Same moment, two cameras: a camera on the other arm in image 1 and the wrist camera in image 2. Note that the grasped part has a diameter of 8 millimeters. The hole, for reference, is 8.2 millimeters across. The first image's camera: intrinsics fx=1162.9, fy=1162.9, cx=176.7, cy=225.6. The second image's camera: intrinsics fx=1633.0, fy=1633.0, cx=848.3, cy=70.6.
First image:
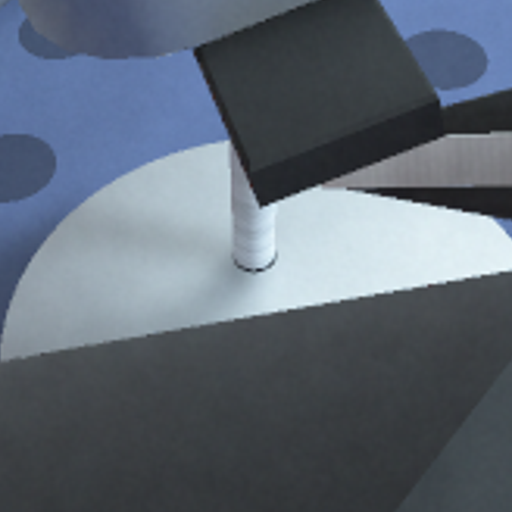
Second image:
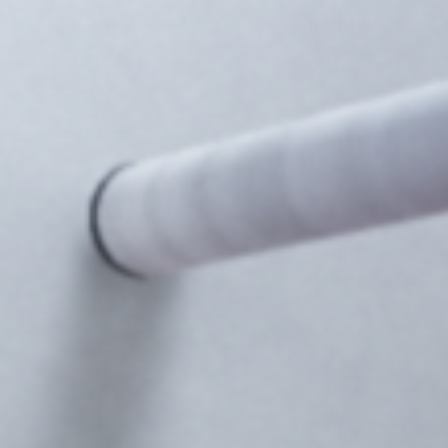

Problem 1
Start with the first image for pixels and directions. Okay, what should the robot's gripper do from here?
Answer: It's lined up and straight, so push it straight in.
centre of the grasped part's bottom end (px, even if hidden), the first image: (254, 254)
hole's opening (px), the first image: (254, 255)
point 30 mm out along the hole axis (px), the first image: (252, 145)
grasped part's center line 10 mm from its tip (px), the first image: (253, 221)
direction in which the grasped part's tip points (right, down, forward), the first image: [0.06, 0.64, 0.77]
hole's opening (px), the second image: (141, 220)
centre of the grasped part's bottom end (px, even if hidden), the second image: (143, 221)
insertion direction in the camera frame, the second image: [-0.85, 0.20, 0.49]
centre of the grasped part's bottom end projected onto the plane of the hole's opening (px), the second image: (141, 221)
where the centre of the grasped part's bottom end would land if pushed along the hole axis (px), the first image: (254, 255)
